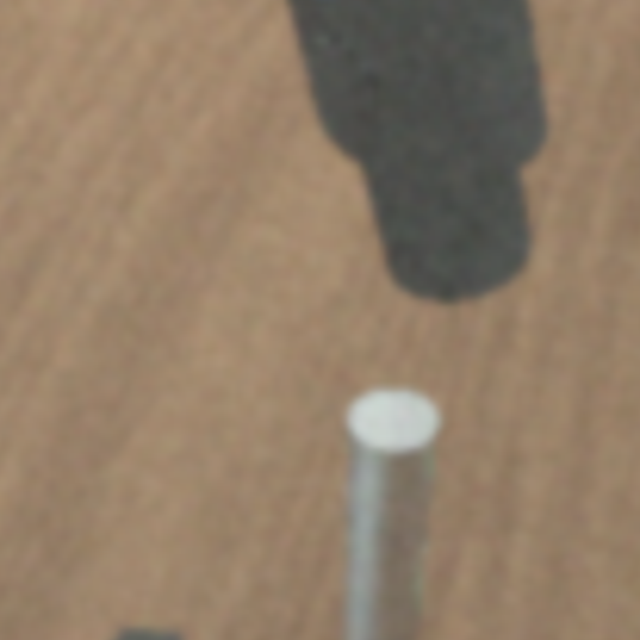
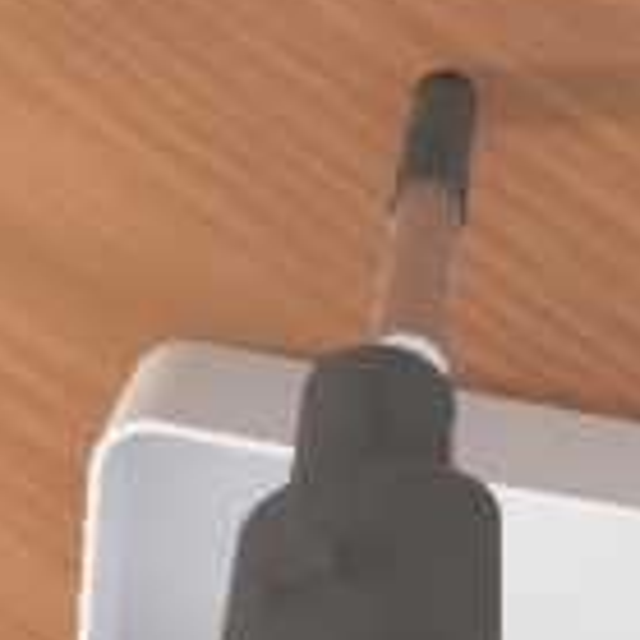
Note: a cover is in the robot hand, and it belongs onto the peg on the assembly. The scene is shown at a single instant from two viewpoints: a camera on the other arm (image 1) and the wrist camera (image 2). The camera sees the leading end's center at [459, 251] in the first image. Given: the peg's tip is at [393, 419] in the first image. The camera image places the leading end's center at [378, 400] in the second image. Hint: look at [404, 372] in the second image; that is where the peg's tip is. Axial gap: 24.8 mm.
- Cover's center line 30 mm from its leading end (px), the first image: [420, 66]
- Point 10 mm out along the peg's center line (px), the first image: [397, 362]
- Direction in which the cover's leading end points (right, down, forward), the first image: [0.12, 0.63, 0.77]
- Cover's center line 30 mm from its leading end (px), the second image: [363, 584]
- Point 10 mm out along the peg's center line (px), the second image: [399, 405]
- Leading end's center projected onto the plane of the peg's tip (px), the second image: [393, 318]
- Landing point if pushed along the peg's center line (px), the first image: [445, 398]
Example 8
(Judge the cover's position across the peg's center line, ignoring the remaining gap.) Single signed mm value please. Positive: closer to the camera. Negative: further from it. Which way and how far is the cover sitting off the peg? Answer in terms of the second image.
8.0
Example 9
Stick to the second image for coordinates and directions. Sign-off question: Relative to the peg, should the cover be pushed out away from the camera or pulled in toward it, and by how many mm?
Out away from the camera, 8.0 mm
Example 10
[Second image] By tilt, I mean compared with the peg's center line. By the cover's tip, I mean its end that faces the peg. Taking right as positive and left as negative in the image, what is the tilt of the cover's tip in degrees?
-3°
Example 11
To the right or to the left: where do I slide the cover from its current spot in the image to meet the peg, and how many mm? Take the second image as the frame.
To the right, 2.7 mm
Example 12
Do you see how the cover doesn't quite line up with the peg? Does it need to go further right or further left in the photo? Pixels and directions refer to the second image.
It needs to go further right.
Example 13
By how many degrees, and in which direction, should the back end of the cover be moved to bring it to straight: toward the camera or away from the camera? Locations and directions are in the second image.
15°, toward the camera
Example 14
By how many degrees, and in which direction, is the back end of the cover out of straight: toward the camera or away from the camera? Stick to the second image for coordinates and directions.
15°, away from the camera
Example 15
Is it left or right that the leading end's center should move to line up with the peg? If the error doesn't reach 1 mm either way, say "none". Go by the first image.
Left
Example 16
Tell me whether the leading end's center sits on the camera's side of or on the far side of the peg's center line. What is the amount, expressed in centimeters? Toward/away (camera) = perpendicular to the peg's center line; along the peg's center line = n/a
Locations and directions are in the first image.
Far side, 0.51 cm
